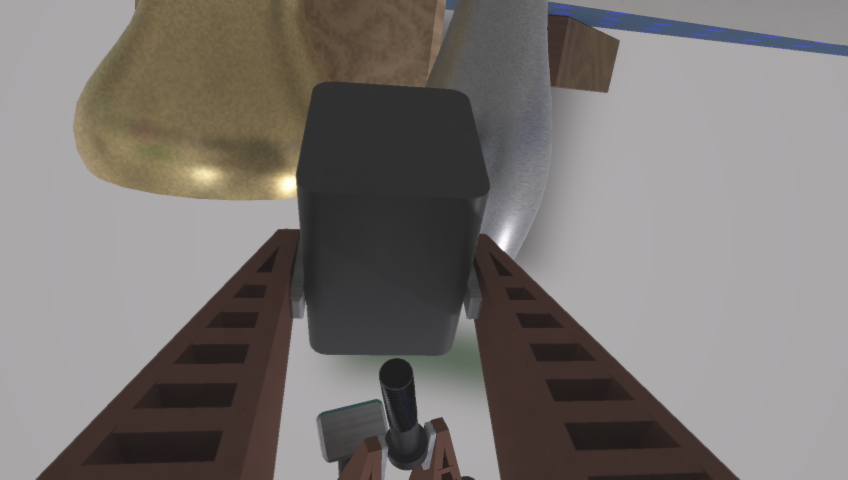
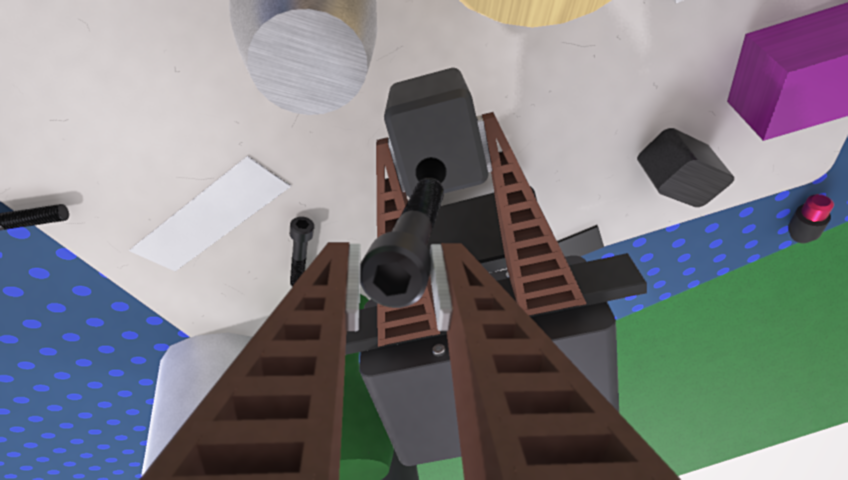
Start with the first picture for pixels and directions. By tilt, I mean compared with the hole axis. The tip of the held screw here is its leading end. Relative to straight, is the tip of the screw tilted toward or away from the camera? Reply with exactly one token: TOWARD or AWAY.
TOWARD
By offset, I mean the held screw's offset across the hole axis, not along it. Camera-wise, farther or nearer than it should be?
Farther
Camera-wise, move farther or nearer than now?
Nearer
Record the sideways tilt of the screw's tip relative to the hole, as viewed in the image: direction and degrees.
Left, 6.9°
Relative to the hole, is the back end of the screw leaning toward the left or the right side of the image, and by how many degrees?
Toward the right side, 6.9 degrees
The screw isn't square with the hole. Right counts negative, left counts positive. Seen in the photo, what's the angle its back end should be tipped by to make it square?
6.9°
